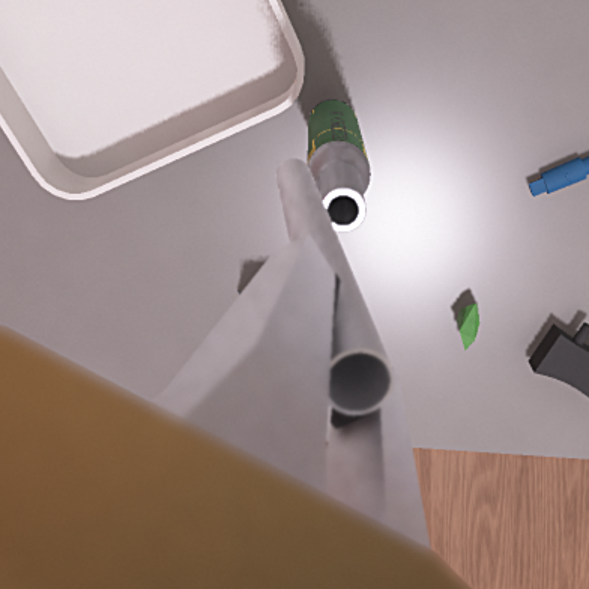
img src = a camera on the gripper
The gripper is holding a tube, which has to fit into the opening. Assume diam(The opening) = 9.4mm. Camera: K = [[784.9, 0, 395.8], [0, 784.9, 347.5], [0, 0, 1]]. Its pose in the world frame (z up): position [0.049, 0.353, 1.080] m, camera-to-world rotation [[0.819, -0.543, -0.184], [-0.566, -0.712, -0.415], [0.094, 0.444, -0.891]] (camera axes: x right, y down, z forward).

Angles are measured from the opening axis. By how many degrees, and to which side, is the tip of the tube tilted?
5° to the left
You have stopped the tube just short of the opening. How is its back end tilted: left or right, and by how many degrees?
Right, 5°
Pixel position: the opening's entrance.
(343,210)
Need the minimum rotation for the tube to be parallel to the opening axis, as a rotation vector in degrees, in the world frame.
[-1, -5, 0]
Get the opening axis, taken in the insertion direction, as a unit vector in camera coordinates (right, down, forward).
[-0.09, -0.44, 0.89]
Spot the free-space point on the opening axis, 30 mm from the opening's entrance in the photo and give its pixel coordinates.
(347,244)
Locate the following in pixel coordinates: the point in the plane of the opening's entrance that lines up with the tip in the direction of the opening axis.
(295,154)
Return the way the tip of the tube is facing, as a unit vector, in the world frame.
[-0.09, 0.02, -1.00]
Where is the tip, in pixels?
(293,176)
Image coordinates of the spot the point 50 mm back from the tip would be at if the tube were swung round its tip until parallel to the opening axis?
(287,241)
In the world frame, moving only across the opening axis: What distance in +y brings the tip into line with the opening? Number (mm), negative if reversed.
-20.6
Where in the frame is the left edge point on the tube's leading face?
(276,176)
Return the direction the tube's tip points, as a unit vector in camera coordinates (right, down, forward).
[-0.18, -0.41, 0.90]
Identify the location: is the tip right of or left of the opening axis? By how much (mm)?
Left, 12.6 mm
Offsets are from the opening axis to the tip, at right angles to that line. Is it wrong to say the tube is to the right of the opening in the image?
Yes
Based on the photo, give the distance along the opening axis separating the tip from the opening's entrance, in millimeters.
24.2 mm
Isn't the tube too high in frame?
Yes
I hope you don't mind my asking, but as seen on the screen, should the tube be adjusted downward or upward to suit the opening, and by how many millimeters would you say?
Downward, 16.3 mm
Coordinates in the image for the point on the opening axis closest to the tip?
(346,237)
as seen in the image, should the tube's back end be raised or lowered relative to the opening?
it should be lowered.
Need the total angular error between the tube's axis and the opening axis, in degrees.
6°
